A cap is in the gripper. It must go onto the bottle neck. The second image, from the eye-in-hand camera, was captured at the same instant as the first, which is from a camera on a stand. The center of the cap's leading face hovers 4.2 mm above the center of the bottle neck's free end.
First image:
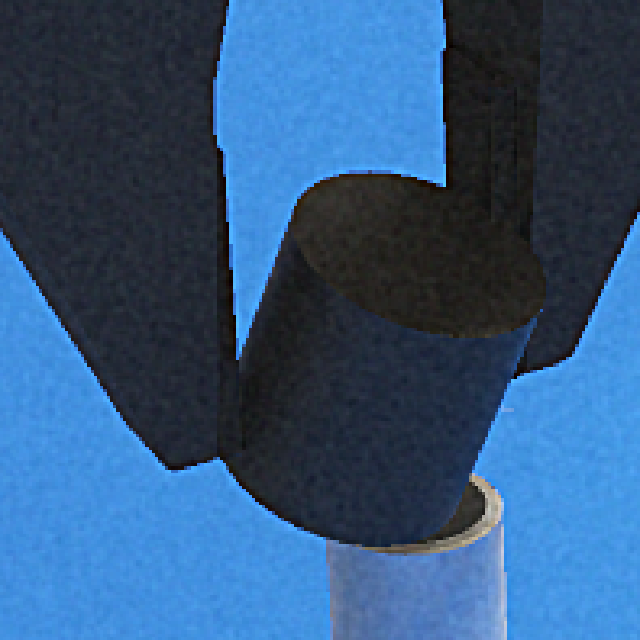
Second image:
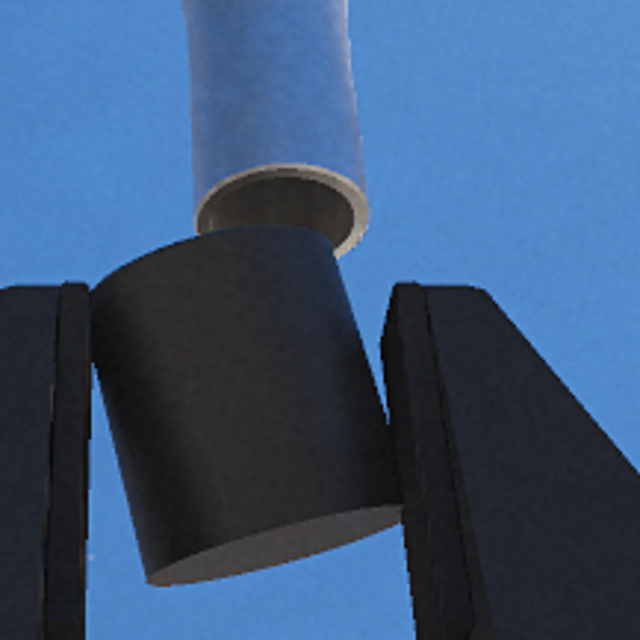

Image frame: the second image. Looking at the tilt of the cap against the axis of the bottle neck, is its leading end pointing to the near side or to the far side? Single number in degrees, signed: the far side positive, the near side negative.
-18
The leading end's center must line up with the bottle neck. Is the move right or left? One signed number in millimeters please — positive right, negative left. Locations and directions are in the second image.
4.6
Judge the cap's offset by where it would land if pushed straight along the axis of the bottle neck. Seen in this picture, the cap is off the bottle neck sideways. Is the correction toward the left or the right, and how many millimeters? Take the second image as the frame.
Toward the right, 4.6 mm
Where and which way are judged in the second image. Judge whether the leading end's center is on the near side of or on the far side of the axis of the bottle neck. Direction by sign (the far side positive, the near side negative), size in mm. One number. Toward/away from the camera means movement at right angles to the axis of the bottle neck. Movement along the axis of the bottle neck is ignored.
-0.7
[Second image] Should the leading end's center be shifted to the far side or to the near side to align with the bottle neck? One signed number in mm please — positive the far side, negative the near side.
0.7
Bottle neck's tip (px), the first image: [413, 505]
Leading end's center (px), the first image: [336, 462]
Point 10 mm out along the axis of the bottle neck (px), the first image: [406, 357]
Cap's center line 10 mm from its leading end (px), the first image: [388, 331]
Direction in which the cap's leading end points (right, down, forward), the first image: [-0.28, 0.80, 0.53]
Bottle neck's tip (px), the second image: [281, 223]
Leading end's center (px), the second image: [205, 277]
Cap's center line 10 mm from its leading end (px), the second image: [252, 443]
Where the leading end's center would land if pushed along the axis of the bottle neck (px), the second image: [204, 220]
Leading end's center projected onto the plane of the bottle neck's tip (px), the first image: [340, 523]
